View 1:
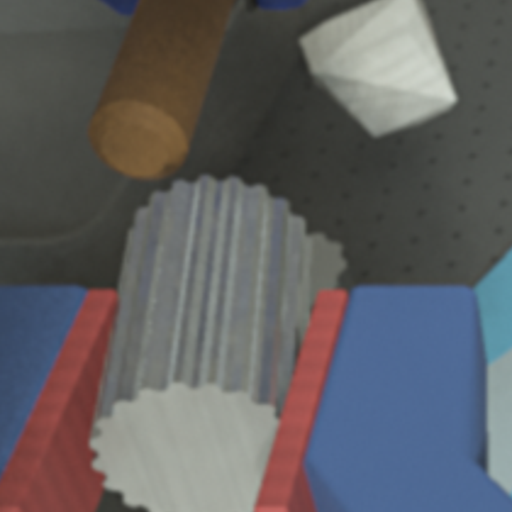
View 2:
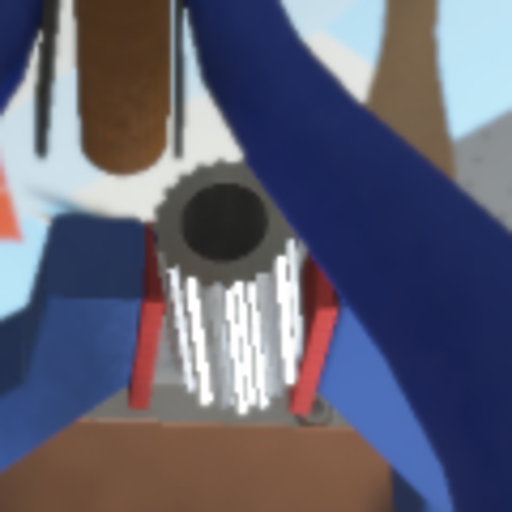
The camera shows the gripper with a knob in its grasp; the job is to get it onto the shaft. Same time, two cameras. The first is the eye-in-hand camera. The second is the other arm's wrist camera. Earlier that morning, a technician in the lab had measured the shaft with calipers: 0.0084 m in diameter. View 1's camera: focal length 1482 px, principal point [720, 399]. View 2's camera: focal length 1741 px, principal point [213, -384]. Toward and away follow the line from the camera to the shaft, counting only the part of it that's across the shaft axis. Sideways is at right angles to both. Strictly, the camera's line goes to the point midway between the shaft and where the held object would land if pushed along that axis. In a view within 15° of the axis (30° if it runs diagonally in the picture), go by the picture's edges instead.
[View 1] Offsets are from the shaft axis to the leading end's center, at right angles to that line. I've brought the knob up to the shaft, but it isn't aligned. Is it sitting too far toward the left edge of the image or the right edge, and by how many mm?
The right edge, 9 mm
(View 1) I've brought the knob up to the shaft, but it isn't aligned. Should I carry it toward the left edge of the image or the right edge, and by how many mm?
The left edge, 9 mm
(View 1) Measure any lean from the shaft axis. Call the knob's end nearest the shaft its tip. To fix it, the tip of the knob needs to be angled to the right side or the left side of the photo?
It needs to be angled to the right side.
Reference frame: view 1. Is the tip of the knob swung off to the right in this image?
No.
